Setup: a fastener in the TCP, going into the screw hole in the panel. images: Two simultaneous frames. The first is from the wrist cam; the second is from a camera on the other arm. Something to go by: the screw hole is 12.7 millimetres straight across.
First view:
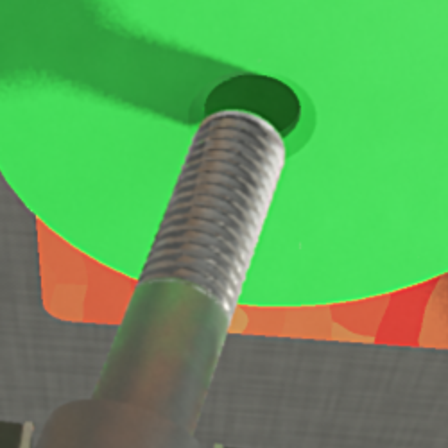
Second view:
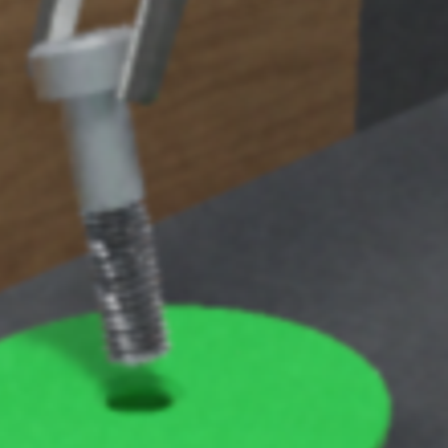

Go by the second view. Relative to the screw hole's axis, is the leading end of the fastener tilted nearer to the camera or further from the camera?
Nearer
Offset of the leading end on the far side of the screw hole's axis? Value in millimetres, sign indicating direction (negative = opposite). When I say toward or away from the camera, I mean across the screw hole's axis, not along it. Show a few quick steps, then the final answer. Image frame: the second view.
The second view: leading end at (139, 355), screw hole at (139, 393)
The first view: leading end at (240, 144), screw hole at (251, 120)
Let g be the gap along the axis, d the offset away from the second view's camera, and s the offset to the right in the second view
s ≈ 0.2 mm
In the second view it looks 6.7 mm out along the axis: 0.89 g + 0.45 d = 6.7
In the first view it looks 2.9 mm out along the axis: 0.7 g - 0.57 d - 0.44 s = 2.9
Solving: g = 6.3 mm, d = 2.5 mm
Final answer: 2.5
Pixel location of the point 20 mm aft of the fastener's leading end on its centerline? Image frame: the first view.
(198, 259)
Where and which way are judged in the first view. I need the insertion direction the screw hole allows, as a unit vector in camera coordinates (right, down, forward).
[0.07, -0.86, 0.50]
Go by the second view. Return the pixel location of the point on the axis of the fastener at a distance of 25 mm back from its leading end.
(114, 220)
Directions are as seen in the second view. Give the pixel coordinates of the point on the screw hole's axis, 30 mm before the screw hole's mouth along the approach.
(134, 236)
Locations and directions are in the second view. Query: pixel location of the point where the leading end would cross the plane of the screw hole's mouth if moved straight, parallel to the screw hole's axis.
(140, 387)
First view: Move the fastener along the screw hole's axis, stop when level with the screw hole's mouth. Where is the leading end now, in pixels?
(242, 108)
